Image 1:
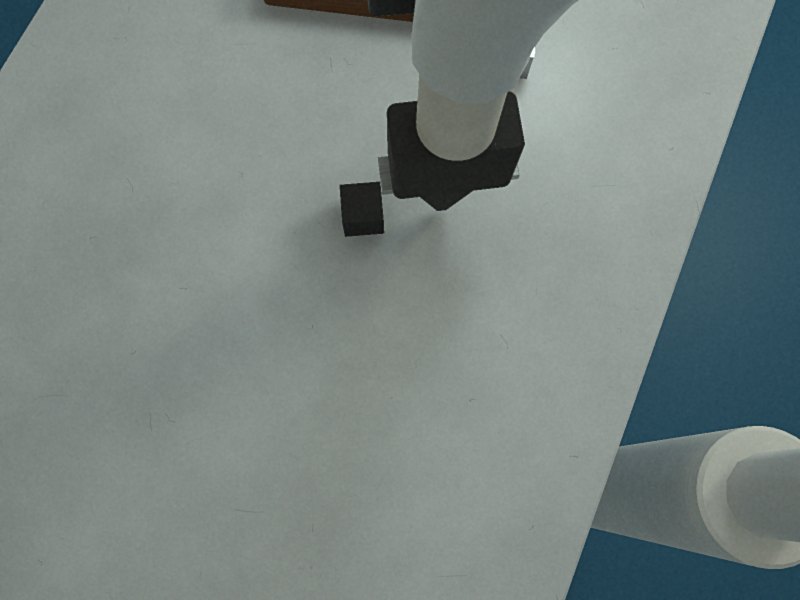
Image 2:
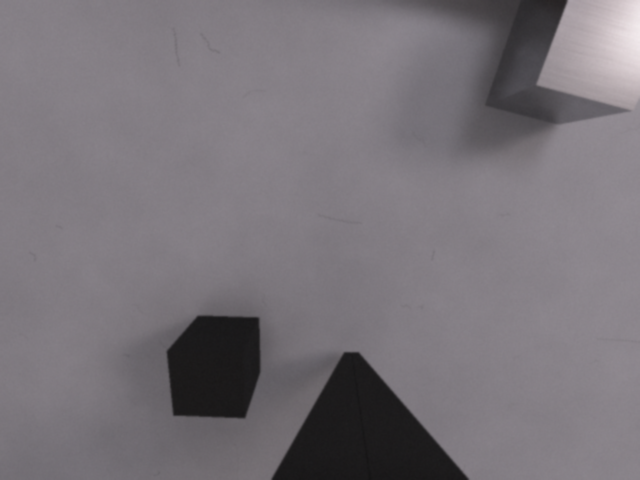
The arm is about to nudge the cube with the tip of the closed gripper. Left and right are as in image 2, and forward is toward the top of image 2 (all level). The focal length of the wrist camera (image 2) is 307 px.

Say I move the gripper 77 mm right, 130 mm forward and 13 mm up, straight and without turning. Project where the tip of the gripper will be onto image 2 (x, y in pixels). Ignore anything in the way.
(611, 13)

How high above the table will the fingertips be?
19 mm

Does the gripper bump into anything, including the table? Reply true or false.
true

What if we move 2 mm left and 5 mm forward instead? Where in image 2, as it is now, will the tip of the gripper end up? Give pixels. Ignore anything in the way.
(347, 345)
